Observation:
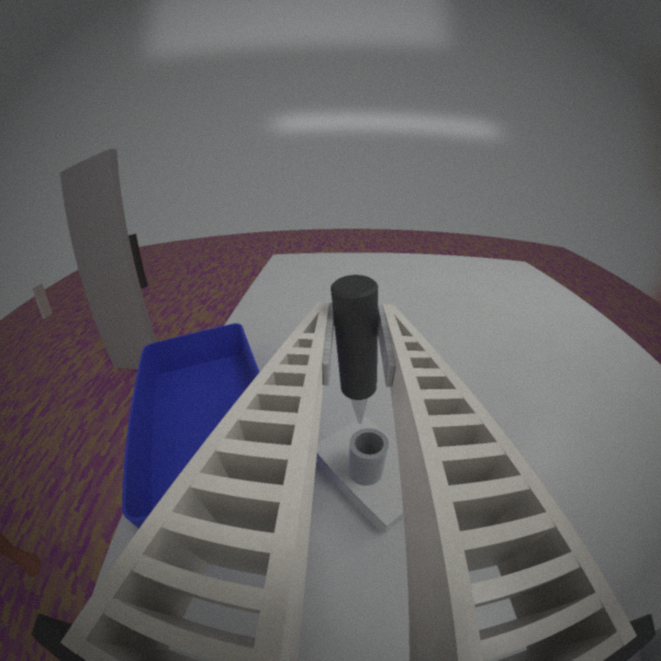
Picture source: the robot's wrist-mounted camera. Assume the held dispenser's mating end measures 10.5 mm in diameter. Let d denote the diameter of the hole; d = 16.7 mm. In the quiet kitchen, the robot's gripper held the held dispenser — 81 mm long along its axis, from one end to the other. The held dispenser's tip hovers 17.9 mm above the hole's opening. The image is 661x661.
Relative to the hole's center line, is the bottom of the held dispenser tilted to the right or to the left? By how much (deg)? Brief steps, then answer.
Bottom at (359, 422)
50 mm back along its center line: (357, 351)
If it were straight, that would be at (364, 343)
The difference has a component of 6.4 px to the left
At about 2.39 px/mm, that's 6.4 / 2.39 = 2.7 mm
Its back end leans asin(2.7 / 50) = 3° that way, so its bottom points to the right
Final answer: 3 degrees right
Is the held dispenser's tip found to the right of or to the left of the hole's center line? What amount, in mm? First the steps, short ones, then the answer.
Bottom at (359, 422), hole at (369, 443)
Gap along the axis ≈ 17.9 mm
Pushed straight in, it lands at (358, 442)
Its miss has a component of 10.9 px to the left
Scale that way ≈ 1.75 px/mm
Offset = 10.9 / 1.75 = 6.2 mm
Final answer: 6.2 mm left
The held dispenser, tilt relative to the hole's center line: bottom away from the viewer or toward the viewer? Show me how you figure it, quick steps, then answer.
Bottom at (359, 422)
50 mm back along its center line: (357, 351)
If it were straight, that would be at (364, 343)
The difference has a component of 7.6 px toward the viewer
At about 1.33 px/mm, that's 7.6 / 1.33 = 5.7 mm
Its back end leans asin(5.7 / 50) = 7° that way, so its bottom points away from the viewer
Final answer: away
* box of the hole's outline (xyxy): [354, 432, 383, 454]
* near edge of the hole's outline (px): (368, 454)
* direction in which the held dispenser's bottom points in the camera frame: [0.09, 0.80, 0.59]
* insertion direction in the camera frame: [0.02, 0.86, 0.50]
